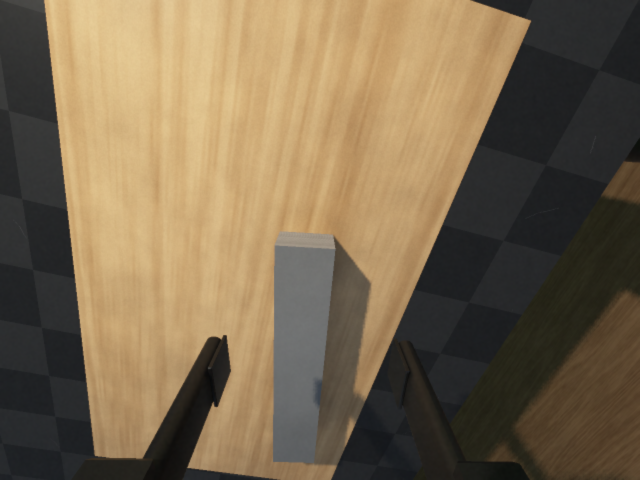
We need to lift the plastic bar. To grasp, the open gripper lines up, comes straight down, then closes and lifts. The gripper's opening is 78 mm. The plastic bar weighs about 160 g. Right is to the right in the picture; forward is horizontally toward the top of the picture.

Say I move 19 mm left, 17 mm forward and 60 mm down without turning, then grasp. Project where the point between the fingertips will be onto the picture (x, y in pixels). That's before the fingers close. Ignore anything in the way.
(283, 266)

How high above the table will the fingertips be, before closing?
8 mm

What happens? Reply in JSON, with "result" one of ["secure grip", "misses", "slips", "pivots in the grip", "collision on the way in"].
{"result": "secure grip"}
